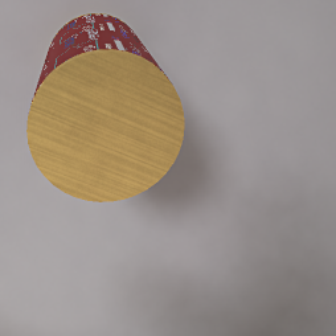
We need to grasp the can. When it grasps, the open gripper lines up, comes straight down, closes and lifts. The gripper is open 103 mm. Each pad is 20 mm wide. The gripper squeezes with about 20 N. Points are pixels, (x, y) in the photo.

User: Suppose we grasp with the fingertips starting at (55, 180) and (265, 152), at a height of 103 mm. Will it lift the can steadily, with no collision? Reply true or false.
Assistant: false
